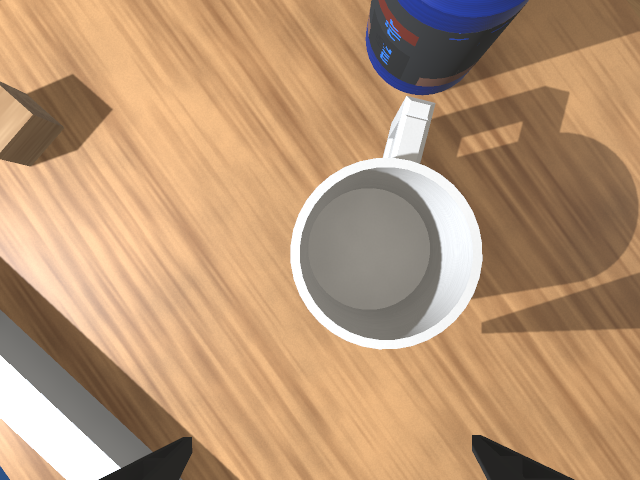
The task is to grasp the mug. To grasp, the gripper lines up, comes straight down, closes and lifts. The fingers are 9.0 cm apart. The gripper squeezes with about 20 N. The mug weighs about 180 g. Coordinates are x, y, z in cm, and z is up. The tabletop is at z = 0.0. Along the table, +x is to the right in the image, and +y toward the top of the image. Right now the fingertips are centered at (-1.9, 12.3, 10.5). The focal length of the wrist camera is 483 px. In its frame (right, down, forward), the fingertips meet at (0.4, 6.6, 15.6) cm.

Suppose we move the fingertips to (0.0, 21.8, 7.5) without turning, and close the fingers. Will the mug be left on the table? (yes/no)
yes
